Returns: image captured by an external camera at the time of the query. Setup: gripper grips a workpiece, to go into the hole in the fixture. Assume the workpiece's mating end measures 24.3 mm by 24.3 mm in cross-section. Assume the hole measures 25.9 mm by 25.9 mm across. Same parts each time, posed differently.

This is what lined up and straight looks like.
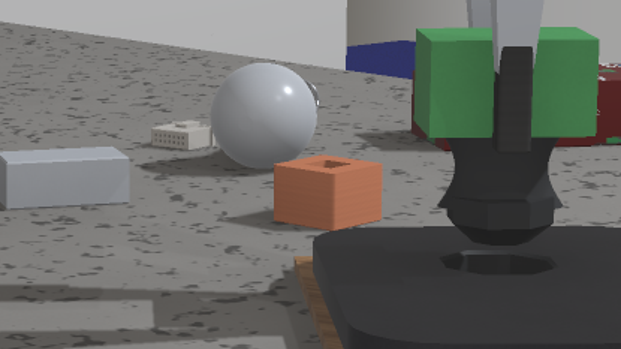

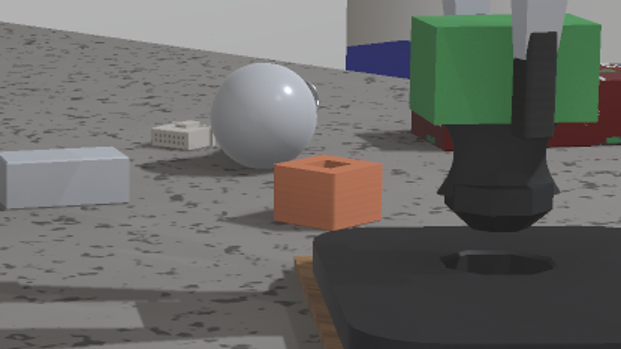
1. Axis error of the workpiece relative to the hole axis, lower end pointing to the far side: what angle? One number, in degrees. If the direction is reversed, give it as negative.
0
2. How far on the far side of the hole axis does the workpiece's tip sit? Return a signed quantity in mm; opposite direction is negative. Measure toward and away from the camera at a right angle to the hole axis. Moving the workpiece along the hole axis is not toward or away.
0
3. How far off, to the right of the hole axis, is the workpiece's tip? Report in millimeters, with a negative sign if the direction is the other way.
0
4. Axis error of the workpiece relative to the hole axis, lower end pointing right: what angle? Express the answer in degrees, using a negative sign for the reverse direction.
0
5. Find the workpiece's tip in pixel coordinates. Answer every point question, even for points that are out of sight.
[497, 226]
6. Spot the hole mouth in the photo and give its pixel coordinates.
[498, 262]
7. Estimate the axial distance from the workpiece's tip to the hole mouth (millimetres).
9

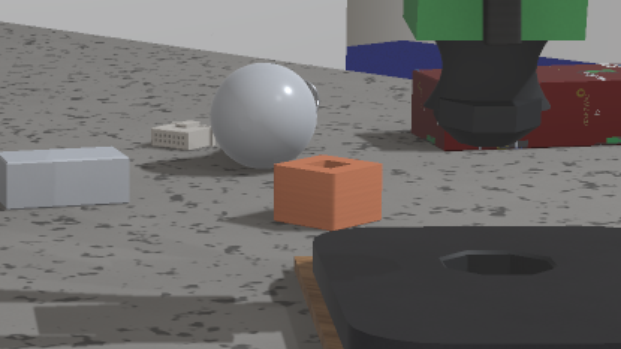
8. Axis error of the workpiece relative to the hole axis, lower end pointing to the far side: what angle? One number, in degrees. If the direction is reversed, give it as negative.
6
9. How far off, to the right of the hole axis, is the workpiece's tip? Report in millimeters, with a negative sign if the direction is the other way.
-4
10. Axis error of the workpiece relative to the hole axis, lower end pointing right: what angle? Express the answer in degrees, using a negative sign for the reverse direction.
-2
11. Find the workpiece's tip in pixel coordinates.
[485, 140]
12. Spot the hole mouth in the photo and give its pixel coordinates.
[498, 262]
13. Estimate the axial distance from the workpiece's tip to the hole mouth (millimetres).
31

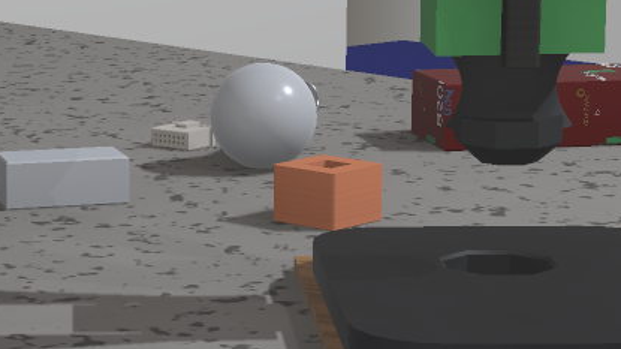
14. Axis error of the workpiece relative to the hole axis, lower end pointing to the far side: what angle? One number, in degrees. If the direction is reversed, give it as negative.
1
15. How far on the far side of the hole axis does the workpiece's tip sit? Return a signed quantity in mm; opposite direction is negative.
-2
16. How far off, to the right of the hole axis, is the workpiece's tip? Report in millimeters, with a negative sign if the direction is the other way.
1
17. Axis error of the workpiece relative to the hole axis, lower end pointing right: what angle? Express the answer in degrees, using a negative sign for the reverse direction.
0
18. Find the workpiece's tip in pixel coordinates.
[507, 160]
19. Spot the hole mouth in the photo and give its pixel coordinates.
[498, 262]
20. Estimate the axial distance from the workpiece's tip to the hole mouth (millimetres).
26

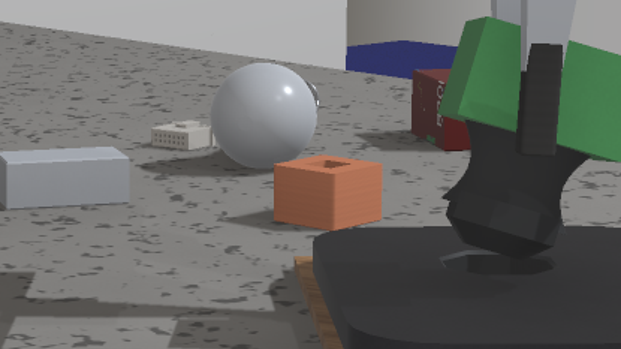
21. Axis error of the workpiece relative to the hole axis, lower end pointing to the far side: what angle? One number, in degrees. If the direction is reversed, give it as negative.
-12
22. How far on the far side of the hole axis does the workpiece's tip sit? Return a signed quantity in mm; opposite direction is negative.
-27
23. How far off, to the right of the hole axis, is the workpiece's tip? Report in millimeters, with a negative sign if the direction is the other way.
-1
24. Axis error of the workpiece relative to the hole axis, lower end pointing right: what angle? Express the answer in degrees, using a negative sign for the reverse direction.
-15
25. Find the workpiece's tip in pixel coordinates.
[492, 251]
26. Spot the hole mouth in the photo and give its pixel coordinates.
[498, 262]
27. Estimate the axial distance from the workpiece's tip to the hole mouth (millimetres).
8

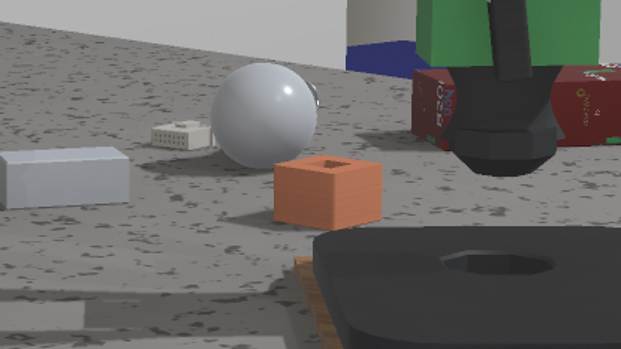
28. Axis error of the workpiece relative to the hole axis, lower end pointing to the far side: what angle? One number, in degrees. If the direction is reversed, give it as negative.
0
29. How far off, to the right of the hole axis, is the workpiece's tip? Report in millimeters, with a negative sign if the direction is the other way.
0
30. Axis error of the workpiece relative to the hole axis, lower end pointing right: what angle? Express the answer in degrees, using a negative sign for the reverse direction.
0
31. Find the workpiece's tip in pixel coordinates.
[501, 171]
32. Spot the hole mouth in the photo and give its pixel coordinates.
[498, 262]
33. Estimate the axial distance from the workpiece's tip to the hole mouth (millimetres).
23

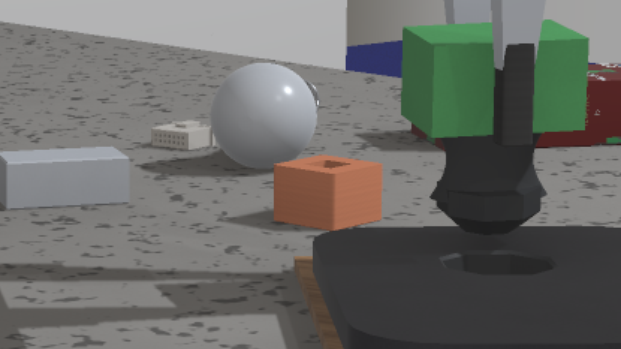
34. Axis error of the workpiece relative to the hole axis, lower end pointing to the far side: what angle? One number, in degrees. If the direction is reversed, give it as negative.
4
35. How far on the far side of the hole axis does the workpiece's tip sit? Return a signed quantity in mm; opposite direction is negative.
24
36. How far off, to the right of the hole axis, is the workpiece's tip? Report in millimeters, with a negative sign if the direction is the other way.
-3
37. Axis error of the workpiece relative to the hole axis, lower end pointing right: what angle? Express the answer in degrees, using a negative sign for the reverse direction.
0
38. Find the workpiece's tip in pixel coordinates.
[487, 227]
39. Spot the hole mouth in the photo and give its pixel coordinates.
[498, 262]
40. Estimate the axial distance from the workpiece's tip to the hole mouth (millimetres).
4

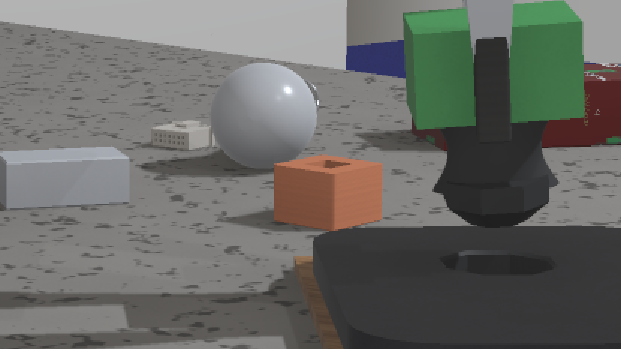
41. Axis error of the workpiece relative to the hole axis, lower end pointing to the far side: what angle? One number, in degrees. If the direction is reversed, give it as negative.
6
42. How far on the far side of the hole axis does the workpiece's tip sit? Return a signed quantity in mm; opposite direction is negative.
3
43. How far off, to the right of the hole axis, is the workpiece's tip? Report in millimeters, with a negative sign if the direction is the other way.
-1
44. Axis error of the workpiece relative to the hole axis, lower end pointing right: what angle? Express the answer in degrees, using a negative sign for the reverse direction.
3
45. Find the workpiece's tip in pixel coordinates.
[496, 219]
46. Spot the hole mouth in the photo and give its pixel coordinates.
[498, 262]
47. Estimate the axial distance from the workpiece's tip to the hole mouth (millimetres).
10
